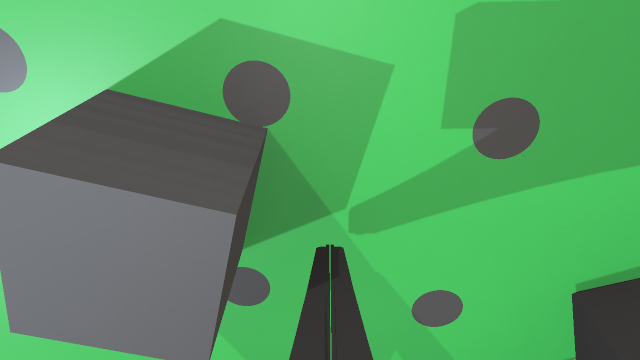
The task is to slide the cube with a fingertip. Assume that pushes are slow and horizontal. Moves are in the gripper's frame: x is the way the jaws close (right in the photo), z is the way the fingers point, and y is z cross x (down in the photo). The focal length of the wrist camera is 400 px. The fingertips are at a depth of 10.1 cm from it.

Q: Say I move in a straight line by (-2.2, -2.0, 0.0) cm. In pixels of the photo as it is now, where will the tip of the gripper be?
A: (233, 187)

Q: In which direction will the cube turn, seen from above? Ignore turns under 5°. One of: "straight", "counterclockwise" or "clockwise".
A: counterclockwise

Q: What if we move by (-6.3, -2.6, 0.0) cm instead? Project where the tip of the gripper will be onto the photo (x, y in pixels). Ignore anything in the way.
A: (47, 166)

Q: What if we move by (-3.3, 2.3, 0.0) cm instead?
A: (213, 322)
